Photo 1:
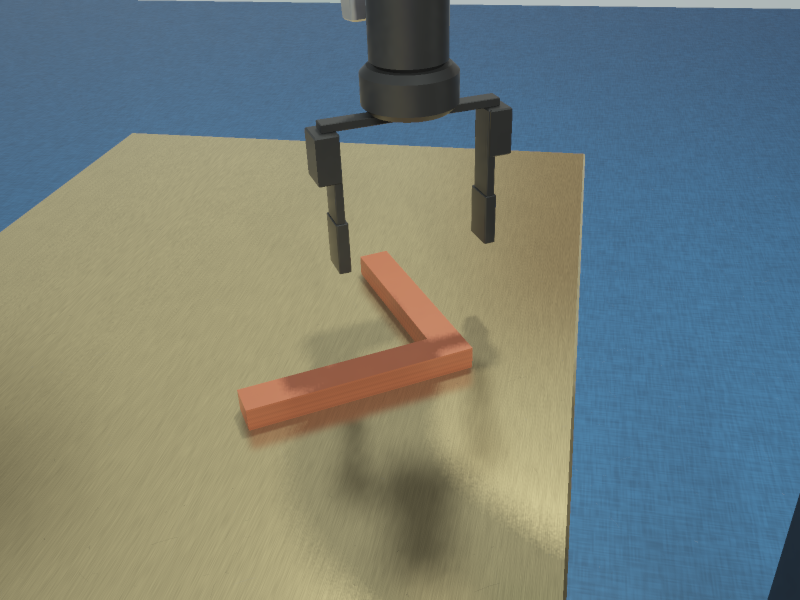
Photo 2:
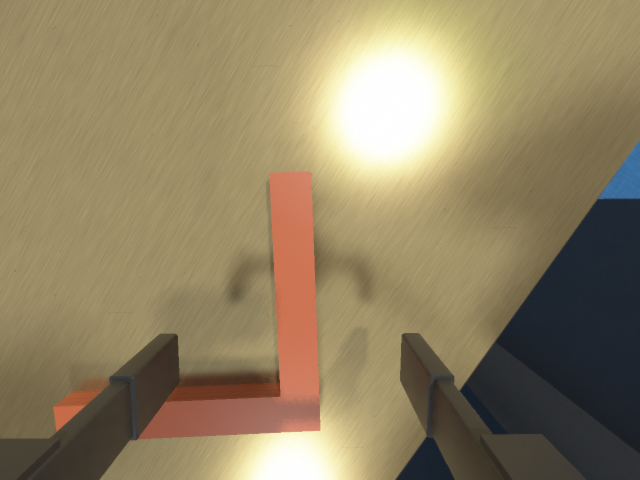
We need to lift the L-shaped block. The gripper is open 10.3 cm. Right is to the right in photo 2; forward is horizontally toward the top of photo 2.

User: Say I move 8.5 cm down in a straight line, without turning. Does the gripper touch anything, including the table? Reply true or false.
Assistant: true
